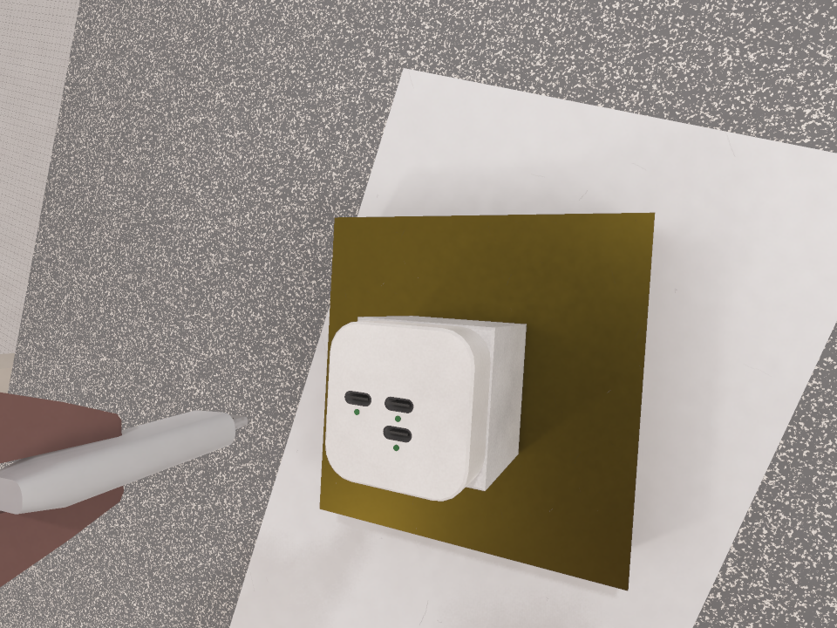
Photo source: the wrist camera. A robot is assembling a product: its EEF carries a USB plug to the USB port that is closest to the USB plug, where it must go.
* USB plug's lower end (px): (235, 419)
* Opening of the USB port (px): (357, 398)
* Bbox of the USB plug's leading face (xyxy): [222, 414, 248, 425]
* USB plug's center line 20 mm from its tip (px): (164, 442)
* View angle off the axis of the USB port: 32 degrees
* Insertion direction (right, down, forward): [0.41, 0.00, 0.91]
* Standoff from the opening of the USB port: 50 mm
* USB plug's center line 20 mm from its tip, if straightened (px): (164, 438)
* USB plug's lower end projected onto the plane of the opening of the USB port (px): (346, 390)
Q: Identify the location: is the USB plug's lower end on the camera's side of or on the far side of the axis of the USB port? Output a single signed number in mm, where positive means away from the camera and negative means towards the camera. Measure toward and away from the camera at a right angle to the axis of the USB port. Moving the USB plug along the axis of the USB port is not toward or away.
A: 3
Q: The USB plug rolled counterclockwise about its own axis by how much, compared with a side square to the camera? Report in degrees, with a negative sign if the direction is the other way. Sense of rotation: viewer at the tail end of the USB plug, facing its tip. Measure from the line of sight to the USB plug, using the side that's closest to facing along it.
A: -17
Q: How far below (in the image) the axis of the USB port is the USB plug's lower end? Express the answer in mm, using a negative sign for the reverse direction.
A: -4
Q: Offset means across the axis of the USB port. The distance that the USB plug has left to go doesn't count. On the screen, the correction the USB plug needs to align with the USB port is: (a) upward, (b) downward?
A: (b) downward
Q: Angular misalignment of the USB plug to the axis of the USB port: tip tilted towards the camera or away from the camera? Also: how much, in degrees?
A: 1 degree towards
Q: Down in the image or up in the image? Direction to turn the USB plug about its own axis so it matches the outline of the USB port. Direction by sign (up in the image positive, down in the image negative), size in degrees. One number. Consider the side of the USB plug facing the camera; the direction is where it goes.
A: -5
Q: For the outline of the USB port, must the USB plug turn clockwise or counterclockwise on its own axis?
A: Clockwise
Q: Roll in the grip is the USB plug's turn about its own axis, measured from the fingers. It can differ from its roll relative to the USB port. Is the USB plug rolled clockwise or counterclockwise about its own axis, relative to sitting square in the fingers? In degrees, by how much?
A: 0 degrees
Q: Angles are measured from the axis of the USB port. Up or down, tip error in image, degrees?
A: Up 2°
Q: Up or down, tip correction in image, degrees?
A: Down 2°
